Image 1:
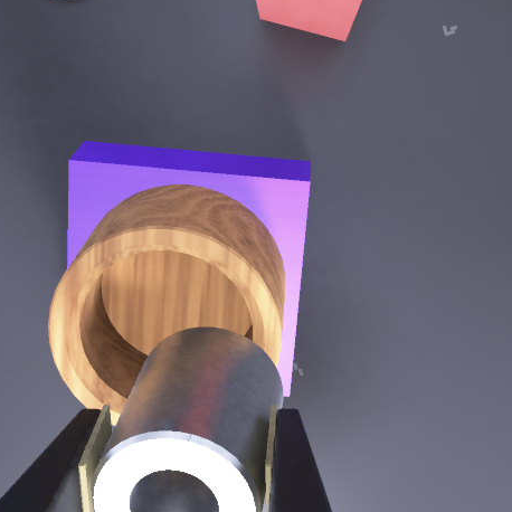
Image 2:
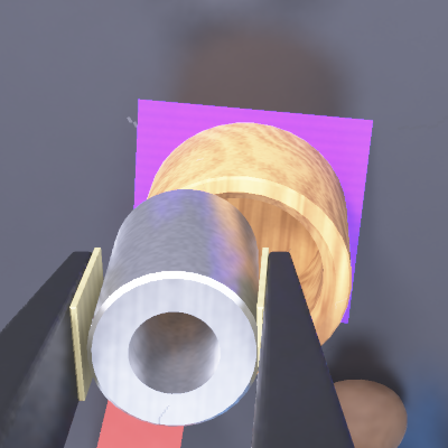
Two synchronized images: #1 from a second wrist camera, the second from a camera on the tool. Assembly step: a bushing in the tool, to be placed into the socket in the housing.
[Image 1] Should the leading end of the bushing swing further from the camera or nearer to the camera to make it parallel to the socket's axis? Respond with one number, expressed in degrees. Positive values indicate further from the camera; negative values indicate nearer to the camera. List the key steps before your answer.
If it were straight, the bushing would be seen about 29° from end-on
It's seen about 34° from end-on
Its back end leans 34 - 29 = 5° further from the camera, so its leading end points nearer to the camera
Answer: 5
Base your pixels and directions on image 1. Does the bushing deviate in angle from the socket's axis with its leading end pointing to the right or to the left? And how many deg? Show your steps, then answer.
Leading end at [211, 390]
20 mm back along its center line: [186, 469]
If it were straight, that would be at [195, 461]
The difference has a component of 7.0 px to the left
At about 7.33 px/mm, that's 7.0 / 7.33 = 1.0 mm
Its back end leans asin(1.0 / 20) = 3° that way, so its leading end points to the right
Answer: 3 deg right
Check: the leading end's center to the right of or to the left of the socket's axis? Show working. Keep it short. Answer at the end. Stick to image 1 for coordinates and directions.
Leading end at [211, 390], socket at [164, 337]
Gap along the axis ≈ 4.5 mm
Pushed straight in, it lands at [214, 377]
Its miss has a component of 59.1 px to the right
Scale that way ≈ 6.3 px/mm
Offset = 59.1 / 6.3 = 9.4 mm
Answer: Right
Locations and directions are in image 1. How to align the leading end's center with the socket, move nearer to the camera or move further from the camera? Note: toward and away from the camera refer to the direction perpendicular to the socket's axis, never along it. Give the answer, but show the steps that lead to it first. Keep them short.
Image 1: leading end at [211, 390], socket at [164, 337]
Image 2: leading end at [186, 256], socket at [238, 280]
Let g be the gap along the axis, d the offset away from image 1's camera, and s the offset to the right in image 1
s ≈ 9.4 mm
In image 1 it looks 5.5 mm out along the axis: 0.45 g + 0.89 d - 0.06 s = 5.5
In image 2 it looks -2.6 mm out along the axis: 0.52 g - 0.85 d - 0.13 s = -2.6
Solving: g = 4.6 mm, d = 4.5 mm
Answer: Nearer
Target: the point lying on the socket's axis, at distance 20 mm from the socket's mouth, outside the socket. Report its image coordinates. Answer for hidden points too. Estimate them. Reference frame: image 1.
[142, 399]
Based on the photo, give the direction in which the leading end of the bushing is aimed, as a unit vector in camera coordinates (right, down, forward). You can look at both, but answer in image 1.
[0.09, -0.37, 0.92]
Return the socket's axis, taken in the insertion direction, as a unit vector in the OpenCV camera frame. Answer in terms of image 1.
[0.02, -0.31, 0.95]
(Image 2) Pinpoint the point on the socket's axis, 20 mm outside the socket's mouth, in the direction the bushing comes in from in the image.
[228, 354]
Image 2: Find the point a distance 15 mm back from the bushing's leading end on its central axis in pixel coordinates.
[180, 303]
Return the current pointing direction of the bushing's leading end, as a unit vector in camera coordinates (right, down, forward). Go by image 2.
[-0.04, -0.25, 0.97]
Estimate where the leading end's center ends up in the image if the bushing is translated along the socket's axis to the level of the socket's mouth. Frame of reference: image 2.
[189, 242]
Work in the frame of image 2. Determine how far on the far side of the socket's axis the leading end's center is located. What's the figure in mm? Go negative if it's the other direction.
-5.4
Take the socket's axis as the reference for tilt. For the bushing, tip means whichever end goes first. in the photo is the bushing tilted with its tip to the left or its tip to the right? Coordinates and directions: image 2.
left
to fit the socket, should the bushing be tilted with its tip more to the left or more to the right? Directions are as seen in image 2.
right
